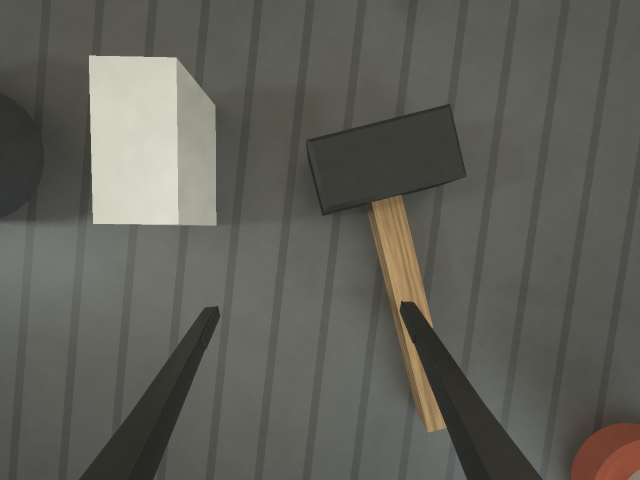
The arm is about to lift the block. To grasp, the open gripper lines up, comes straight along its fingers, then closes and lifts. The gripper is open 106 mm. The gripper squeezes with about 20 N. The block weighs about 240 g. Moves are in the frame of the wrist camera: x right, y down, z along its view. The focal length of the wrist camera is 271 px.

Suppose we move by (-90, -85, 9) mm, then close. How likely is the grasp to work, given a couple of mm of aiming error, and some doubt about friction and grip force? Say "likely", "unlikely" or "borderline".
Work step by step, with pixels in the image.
Open fingertips: (79, 168) and (252, 165)
Their height above the table: 44 mm
Way in: clear.
The fingers overlap it by 18 mm from their tips.
Width at the pads: 48 mm
Once gripped, the pads press on it head-on.
Weight: about 240 g
Center of mass: (163, 155)
The pads can hold that.
Answer: likely

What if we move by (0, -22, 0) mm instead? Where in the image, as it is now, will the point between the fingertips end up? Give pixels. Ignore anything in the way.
(310, 270)
